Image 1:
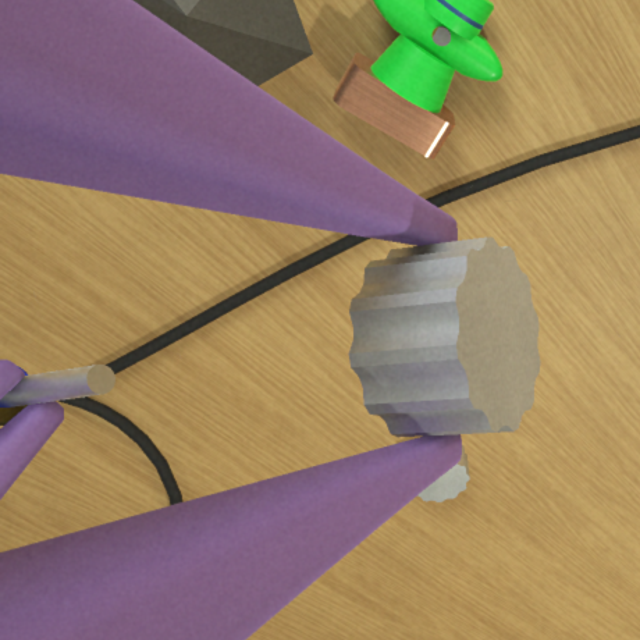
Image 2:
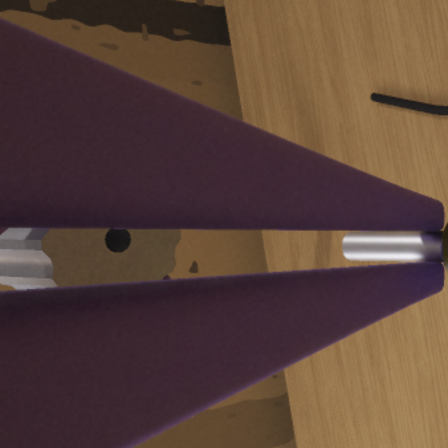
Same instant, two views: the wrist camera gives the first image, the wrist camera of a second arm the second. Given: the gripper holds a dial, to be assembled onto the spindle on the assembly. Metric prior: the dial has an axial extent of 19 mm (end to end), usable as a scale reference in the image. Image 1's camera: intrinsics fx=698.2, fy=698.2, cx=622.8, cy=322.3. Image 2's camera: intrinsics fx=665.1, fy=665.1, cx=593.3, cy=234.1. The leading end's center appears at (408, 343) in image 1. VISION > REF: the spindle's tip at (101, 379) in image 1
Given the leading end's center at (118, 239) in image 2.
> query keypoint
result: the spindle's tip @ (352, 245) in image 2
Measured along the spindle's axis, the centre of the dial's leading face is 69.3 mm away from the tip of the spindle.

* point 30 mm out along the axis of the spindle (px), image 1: (225, 361)
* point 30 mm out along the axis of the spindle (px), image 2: (243, 245)
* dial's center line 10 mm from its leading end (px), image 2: (88, 238)
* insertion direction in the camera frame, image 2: [0.93, 0.00, -0.35]
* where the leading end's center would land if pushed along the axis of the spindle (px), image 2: (348, 240)
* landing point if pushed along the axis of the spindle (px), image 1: (101, 387)

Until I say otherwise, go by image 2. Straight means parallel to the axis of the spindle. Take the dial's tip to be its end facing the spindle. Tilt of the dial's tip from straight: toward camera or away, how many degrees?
Away, 4°

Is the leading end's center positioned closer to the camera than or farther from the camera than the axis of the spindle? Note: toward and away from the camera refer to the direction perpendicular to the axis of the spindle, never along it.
closer

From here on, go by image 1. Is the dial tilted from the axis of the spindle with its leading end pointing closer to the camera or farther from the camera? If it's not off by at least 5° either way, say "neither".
neither

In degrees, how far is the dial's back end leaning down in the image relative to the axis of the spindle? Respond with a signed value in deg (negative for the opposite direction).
3
